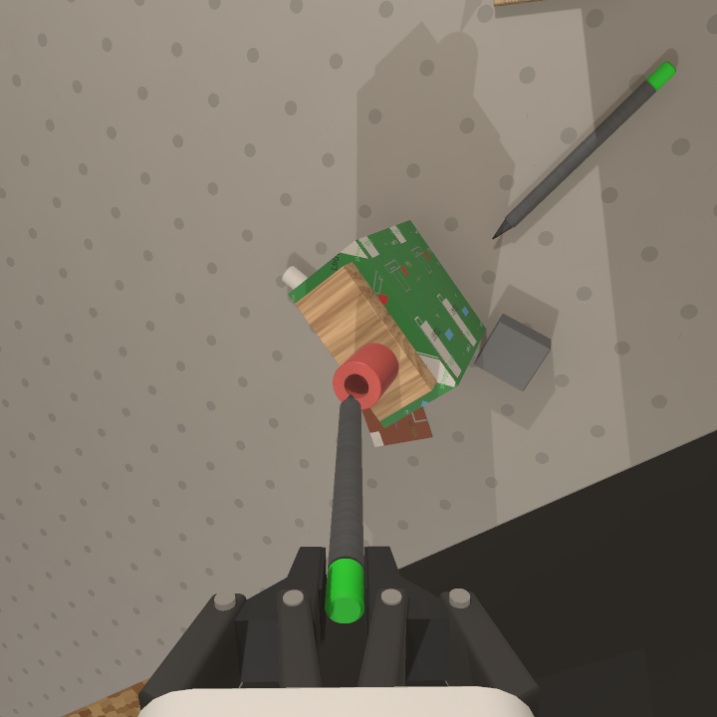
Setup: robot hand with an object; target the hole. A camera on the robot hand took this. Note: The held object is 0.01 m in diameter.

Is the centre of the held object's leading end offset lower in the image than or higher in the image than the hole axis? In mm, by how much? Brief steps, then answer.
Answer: Leading end at [350, 395], hole at [356, 386]
Gap along the axis ≈ 12.4 mm
Pushed straight in, it lands at [359, 386]
Its miss has a component of 0.6 px up in the image
Scale that way ≈ 1.81 px/mm
Offset = 0.6 / 1.81 = 0.3 mm
So: Higher, 0.3 mm
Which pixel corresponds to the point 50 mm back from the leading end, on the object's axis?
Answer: [349, 440]
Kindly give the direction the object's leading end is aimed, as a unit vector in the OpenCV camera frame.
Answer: [0.00, -0.31, 0.95]
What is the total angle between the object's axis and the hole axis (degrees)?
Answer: 20°
